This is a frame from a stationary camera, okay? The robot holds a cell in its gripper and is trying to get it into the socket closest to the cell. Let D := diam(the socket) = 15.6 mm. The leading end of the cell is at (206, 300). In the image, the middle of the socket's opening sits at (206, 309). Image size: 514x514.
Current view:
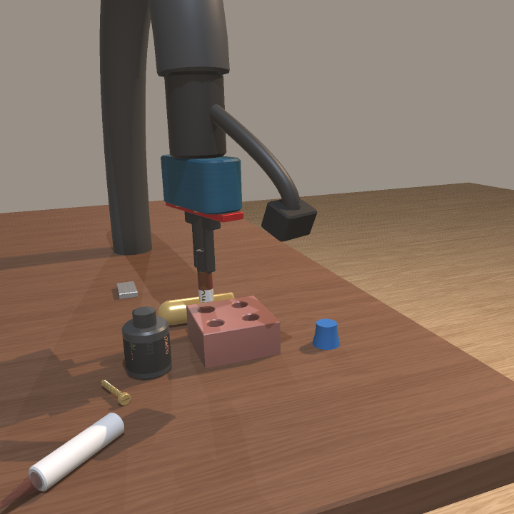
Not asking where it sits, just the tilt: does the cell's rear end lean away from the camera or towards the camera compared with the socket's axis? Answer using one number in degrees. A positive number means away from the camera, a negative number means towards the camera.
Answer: 5
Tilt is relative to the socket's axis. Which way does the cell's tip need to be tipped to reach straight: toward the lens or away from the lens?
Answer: Away from the lens, by 5°.
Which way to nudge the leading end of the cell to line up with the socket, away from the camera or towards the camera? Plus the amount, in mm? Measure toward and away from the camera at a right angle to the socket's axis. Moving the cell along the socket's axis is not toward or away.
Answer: Unclear from this view: somewhere between 11.0 mm towards and 0.0 mm. A closer look or another angle would help.
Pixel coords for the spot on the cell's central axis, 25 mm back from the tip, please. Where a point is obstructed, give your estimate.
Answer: (204, 275)
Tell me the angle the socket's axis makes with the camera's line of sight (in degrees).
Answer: 68
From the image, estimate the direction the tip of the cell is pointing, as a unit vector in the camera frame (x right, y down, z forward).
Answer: [0.04, 0.98, 0.20]
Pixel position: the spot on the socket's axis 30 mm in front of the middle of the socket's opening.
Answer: (204, 280)
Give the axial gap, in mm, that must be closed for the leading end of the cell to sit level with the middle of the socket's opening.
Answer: 7.5 mm
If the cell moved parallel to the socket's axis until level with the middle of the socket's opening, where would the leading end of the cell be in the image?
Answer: (206, 307)
